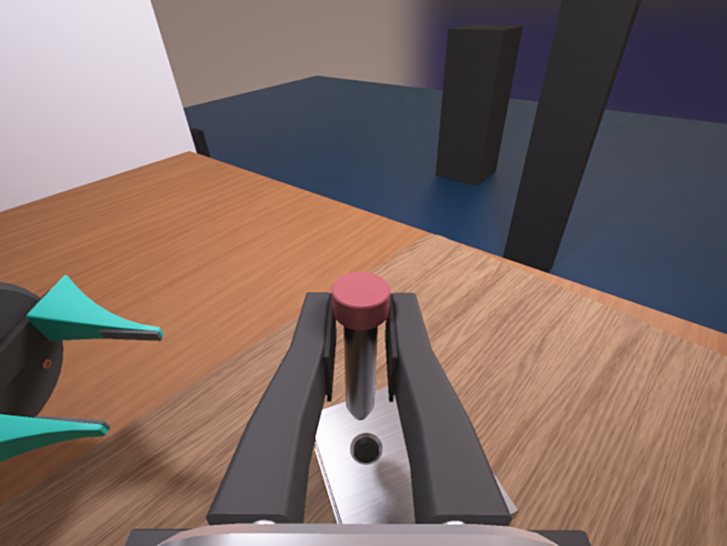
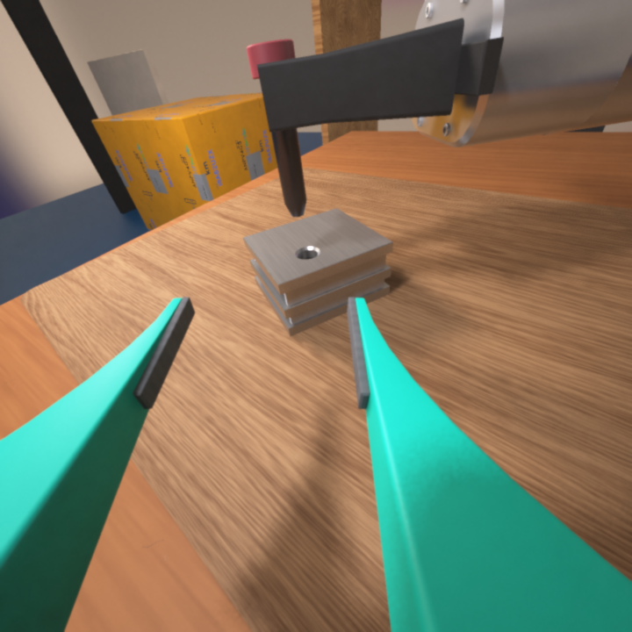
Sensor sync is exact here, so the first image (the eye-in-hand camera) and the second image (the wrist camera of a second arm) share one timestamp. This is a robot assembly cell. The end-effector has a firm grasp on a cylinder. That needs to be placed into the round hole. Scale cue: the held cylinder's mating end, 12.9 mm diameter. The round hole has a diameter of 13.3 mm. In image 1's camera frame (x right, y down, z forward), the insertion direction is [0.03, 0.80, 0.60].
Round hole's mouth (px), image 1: [366, 448]
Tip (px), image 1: [360, 413]
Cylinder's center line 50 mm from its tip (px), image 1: [360, 335]
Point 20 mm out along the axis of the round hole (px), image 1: [364, 425]
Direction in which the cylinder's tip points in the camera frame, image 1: [-0.01, 0.81, 0.59]
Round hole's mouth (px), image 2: [307, 252]
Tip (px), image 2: [297, 214]
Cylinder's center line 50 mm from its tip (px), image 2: [280, 110]
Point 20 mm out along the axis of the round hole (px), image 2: [303, 223]
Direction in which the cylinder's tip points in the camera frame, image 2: [0.12, 0.76, 0.64]
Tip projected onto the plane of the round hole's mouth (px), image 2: [303, 254]
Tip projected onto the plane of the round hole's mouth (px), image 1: [362, 443]
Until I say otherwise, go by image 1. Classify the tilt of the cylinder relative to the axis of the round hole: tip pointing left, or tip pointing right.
Left
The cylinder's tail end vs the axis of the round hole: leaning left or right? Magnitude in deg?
Right, 3°
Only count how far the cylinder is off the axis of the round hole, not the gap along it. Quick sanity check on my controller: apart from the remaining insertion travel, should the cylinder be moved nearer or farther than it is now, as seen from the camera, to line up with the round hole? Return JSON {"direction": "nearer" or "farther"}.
{"direction": "nearer"}
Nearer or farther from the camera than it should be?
farther
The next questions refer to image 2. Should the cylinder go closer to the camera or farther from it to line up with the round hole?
Farther
